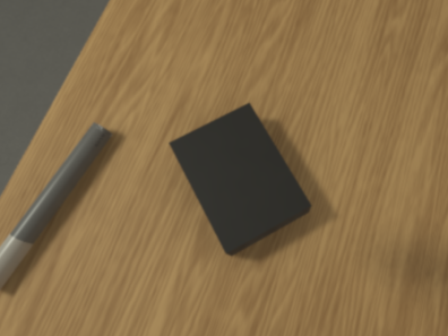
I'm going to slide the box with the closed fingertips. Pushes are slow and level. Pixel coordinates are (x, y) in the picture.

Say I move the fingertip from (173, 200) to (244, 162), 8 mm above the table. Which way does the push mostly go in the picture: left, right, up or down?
right

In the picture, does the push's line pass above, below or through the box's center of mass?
Above it

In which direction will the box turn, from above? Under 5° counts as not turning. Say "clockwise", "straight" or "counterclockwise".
clockwise
